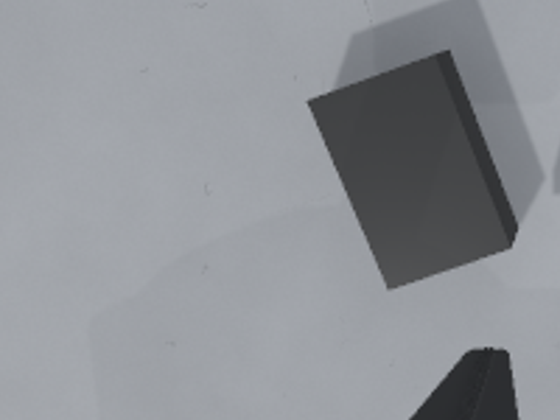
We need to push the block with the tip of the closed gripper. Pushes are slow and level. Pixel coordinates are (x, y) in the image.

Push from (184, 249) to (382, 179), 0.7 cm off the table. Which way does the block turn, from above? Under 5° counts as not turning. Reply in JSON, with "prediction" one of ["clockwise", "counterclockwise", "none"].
{"prediction": "none"}
